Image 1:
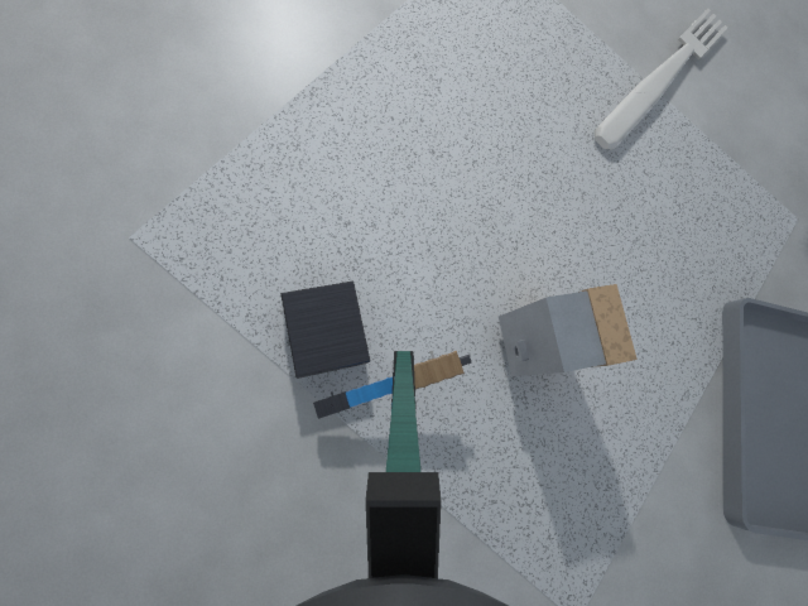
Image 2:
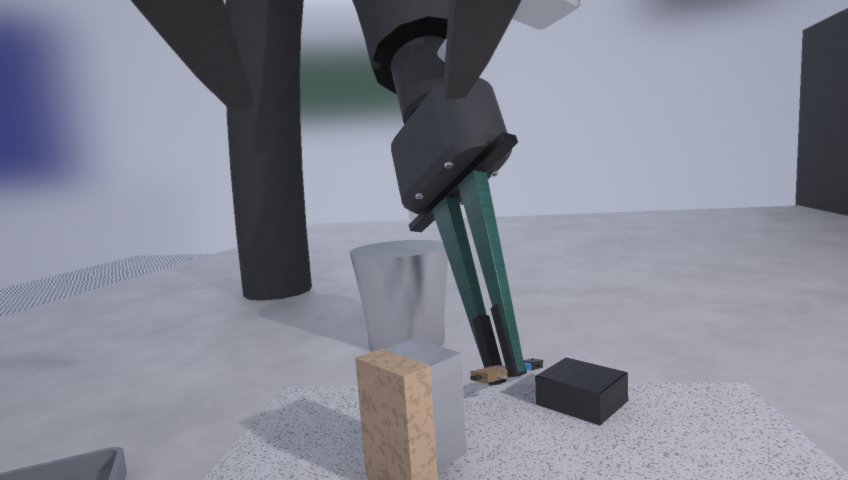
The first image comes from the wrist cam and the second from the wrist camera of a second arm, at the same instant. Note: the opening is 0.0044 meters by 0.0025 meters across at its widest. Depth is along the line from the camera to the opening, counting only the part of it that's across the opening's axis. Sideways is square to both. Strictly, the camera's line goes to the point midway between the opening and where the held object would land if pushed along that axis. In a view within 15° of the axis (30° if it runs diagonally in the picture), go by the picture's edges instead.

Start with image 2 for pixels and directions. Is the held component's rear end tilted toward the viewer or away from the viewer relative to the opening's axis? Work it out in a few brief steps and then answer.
Leading end at (473, 378)
50 mm back along its center line: (523, 366)
If it were straight, that would be at (534, 347)
The difference has a component of 16.6 px away from the viewer
At about 1.38 px/mm, that's 16.6 / 1.38 = 12.0 mm
Its rear end leans asin(12.0 / 50) = 14° that way, so its leading end points toward the viewer
=> Away

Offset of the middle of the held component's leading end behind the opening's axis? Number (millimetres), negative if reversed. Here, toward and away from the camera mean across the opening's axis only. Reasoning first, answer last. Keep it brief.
Image 2: leading end at (473, 378), opening at (439, 401)
Image 1: leading end at (470, 358), opening at (516, 351)
Let g be the gap along the axis, d the offset away from image 2's camera, and s the offset downward in image 2
s ≈ -2.2 mm
In image 2 it looks 19.2 mm out along the axis: 0.79 g - 0.62 d = 19.2
In image 1 it looks 18.9 mm out along the axis: 0.89 g + 0.25 d + 0.38 s = 18.9
Solving: g = 22.7 mm, d = -2.0 mm
=> -2.0

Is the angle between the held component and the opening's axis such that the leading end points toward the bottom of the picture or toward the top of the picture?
Up

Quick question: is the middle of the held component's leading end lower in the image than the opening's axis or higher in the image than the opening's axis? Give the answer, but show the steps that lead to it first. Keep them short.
Leading end at (473, 378), opening at (439, 401)
Gap along the axis ≈ 22.7 mm
Pushed straight in, it lands at (440, 395)
Its miss has a component of 5.0 px toward the top of the picture
Scale that way ≈ 2.33 px/mm
Offset = 5.0 / 2.33 = 2.1 mm
=> Higher
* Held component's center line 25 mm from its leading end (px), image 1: (413, 377)
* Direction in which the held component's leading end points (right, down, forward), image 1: [0.95, -0.31, 0.02]
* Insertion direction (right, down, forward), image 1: [0.96, -0.14, 0.24]
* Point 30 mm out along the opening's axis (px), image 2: (483, 378)
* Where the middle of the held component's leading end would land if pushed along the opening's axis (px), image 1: (519, 349)

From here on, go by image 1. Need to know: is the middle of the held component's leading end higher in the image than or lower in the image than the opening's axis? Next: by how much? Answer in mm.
Higher, 0.6 mm
